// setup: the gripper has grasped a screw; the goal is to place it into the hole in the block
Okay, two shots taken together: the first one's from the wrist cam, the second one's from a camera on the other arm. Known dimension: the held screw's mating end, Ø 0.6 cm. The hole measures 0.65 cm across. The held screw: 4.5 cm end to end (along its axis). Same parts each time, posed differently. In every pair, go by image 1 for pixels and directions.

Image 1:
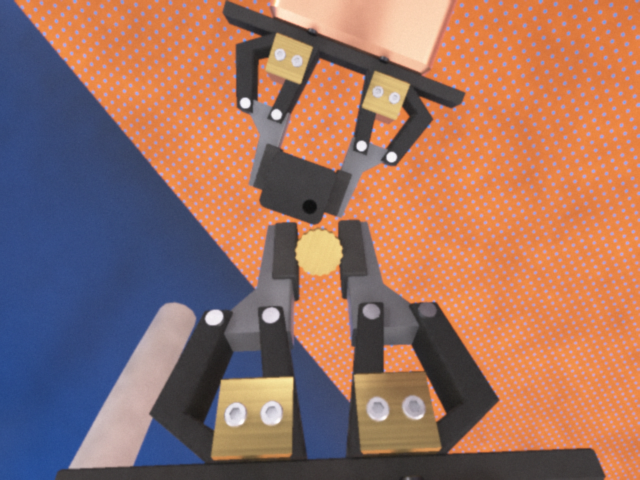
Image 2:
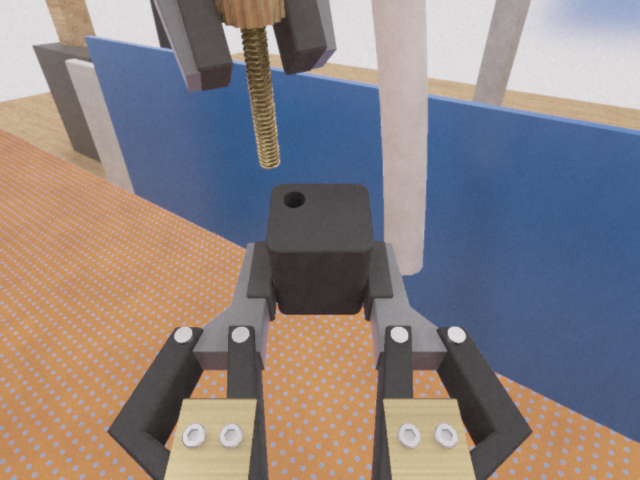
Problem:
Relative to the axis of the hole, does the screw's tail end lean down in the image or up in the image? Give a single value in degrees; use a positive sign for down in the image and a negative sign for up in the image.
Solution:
2

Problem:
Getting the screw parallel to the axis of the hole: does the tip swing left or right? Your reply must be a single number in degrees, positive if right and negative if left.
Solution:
-1

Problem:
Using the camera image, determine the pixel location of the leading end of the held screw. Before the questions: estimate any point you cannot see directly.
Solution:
(318, 233)

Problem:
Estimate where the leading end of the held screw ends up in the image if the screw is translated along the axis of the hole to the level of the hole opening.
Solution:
(317, 232)

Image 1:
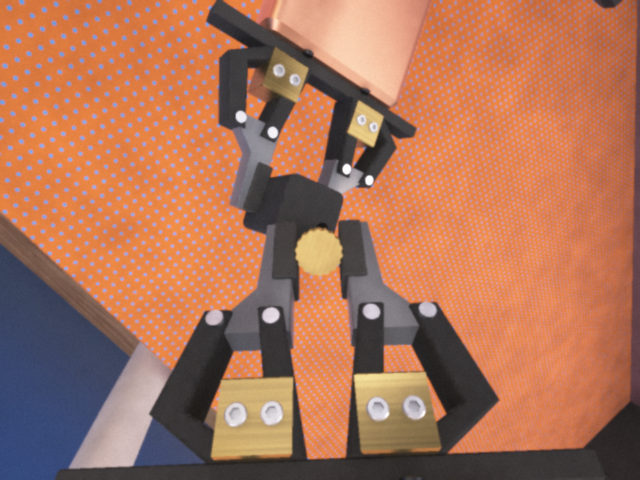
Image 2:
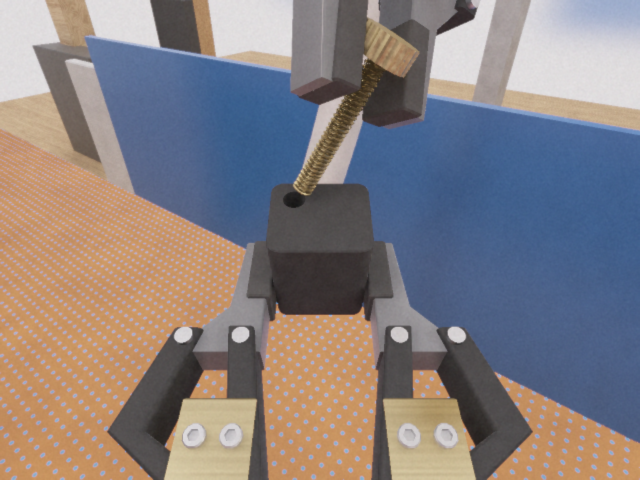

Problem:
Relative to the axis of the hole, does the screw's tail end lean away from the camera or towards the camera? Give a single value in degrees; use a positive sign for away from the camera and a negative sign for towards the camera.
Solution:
-31

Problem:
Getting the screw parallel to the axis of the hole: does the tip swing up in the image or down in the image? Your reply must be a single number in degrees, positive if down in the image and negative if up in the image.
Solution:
7

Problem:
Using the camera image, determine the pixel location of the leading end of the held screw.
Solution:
(318, 233)

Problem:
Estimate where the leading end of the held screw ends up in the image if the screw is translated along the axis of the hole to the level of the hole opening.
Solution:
(316, 233)

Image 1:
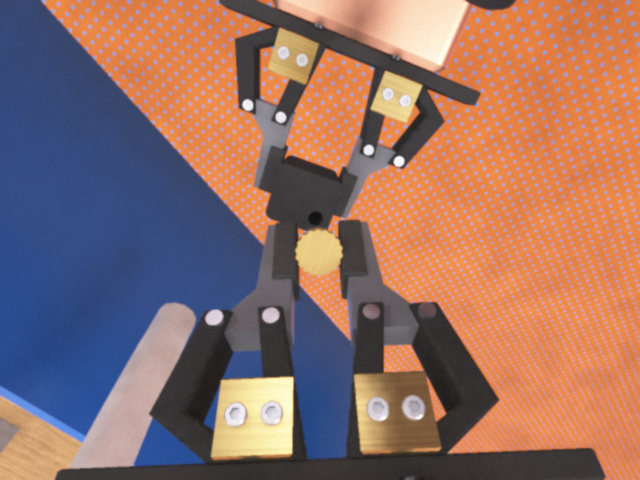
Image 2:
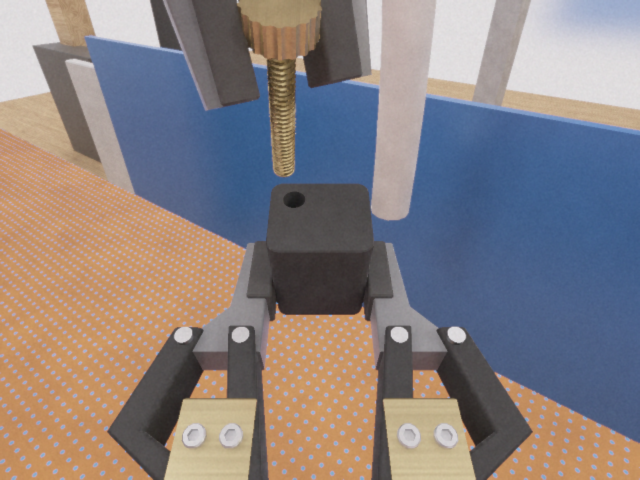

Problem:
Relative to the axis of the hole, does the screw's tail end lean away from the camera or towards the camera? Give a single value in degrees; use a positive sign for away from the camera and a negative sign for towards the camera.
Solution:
-10

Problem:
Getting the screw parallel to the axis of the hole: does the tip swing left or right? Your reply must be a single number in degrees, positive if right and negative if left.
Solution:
0

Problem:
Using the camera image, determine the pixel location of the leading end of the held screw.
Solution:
(318, 233)

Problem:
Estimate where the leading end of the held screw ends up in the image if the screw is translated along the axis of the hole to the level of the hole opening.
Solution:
(317, 228)
